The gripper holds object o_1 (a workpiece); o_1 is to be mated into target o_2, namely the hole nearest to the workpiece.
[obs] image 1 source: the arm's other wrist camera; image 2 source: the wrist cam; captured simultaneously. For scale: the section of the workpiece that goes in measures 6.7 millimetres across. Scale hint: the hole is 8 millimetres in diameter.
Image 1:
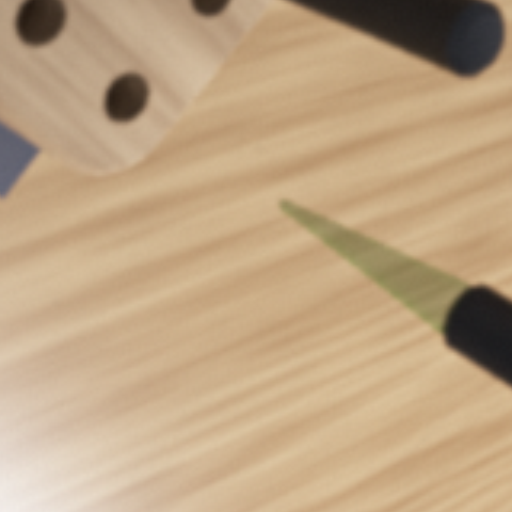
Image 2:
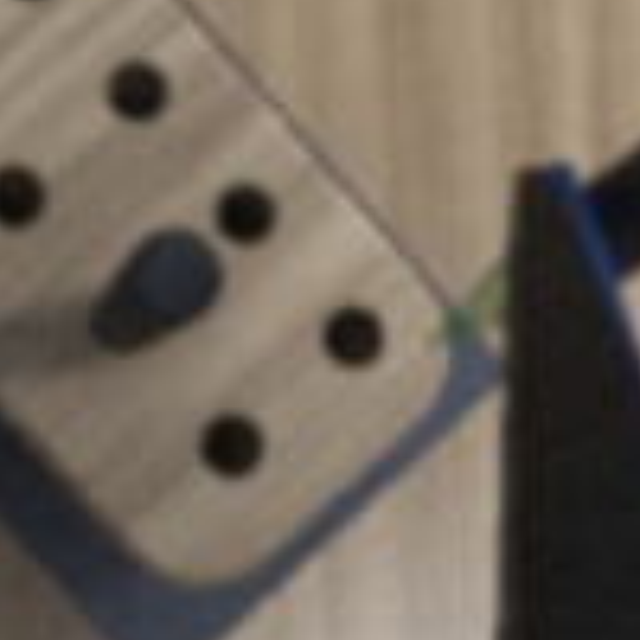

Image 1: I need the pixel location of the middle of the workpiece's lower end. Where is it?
[281, 203]
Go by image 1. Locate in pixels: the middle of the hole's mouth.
[126, 97]
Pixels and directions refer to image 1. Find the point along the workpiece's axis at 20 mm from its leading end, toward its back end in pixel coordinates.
[411, 281]
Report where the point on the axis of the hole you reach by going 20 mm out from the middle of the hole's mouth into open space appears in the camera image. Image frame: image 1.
[208, 145]
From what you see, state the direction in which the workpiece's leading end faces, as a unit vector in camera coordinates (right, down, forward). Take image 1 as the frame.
[-0.74, -0.52, 0.43]
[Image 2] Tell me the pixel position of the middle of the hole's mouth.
[353, 337]
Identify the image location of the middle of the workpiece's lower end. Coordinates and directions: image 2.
[430, 341]
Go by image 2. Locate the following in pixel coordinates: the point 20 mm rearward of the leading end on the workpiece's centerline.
[512, 290]
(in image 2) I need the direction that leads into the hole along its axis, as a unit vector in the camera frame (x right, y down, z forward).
[-0.11, 0.10, 0.99]
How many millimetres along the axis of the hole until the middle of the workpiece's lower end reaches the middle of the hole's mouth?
38.6 mm
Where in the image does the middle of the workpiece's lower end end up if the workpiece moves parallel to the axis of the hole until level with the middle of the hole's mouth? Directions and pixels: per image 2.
[353, 357]
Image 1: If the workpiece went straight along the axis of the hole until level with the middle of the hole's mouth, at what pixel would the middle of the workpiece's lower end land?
[112, 102]
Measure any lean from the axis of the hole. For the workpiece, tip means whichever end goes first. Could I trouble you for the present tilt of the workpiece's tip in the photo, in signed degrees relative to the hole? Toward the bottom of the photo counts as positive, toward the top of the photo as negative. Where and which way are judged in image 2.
+10.8°
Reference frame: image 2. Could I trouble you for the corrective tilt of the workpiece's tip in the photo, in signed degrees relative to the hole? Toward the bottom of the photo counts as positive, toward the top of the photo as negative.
-10.8°
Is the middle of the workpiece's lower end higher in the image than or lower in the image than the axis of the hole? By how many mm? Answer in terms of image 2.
2.5 mm lower
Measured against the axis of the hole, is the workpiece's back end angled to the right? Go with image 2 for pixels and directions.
yes
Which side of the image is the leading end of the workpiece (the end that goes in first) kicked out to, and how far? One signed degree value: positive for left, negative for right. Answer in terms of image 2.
8.1°
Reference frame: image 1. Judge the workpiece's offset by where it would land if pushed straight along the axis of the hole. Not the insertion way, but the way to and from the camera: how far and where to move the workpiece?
1.9 mm farther from the camera
